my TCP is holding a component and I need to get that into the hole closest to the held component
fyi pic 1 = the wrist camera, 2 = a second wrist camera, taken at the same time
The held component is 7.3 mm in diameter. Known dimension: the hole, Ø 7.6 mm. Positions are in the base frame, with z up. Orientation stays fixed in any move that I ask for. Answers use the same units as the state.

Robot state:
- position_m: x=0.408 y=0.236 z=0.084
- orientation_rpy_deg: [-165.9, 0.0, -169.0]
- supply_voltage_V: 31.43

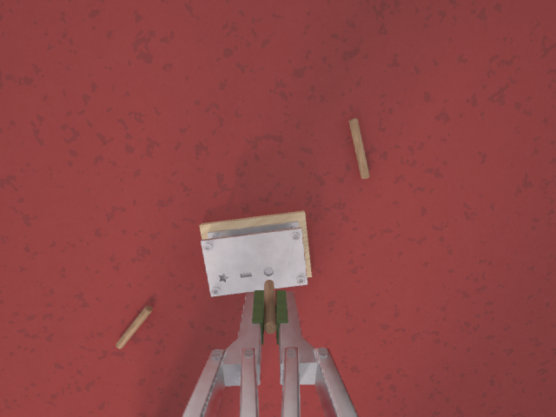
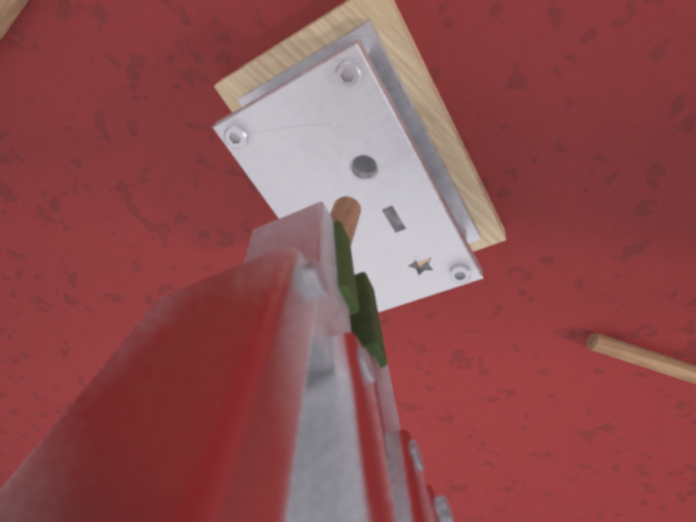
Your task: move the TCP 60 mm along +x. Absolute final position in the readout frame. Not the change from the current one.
x=0.468 y=0.236 z=0.084
